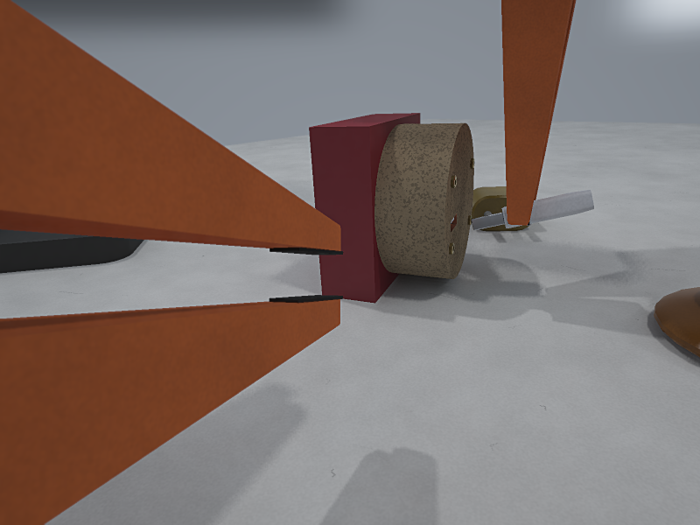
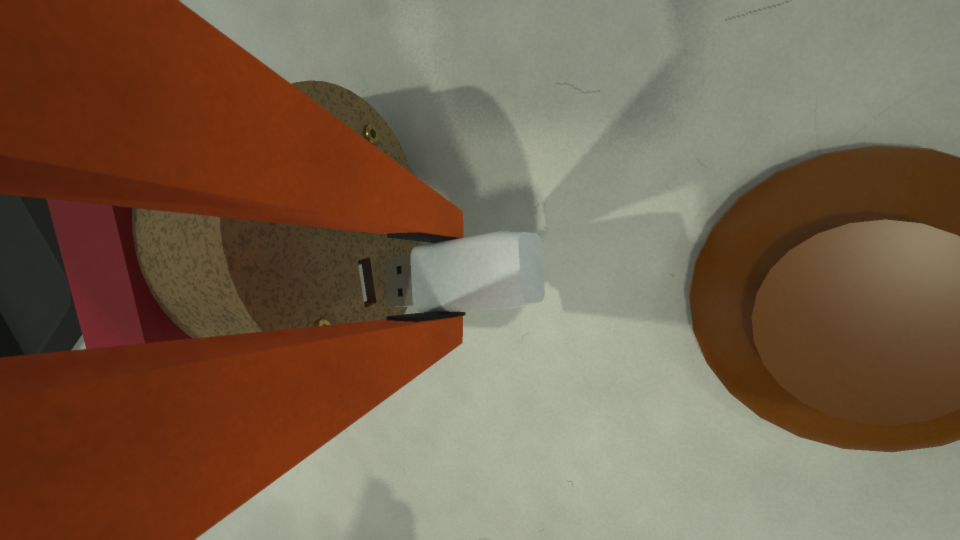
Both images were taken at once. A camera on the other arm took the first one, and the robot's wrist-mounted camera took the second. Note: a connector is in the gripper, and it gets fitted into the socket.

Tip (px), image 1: (473, 224)
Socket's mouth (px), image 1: (453, 222)
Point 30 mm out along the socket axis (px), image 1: (531, 227)
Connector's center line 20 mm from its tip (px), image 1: (525, 213)
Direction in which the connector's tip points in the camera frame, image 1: [-0.93, 0.18, 0.33]
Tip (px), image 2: (392, 282)
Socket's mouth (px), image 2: (367, 282)
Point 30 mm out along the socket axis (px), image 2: (471, 283)
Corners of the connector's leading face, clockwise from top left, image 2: (384, 258), (398, 258), (401, 306), (386, 307)
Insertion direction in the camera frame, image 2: [-0.89, 0.00, 0.45]
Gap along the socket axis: 7.9 mm
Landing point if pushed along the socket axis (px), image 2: (367, 282)
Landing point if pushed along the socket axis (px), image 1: (453, 223)

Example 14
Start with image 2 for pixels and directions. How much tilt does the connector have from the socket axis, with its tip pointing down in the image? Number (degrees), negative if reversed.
4

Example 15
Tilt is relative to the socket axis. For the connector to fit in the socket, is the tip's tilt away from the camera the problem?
Yes

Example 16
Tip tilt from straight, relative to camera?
16° away from the camera.

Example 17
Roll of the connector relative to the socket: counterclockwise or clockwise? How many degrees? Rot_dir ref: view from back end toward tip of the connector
13° clockwise

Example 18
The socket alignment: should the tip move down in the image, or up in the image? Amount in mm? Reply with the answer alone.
0.0 mm

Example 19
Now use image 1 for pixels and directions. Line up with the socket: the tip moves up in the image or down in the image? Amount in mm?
0.1 mm up
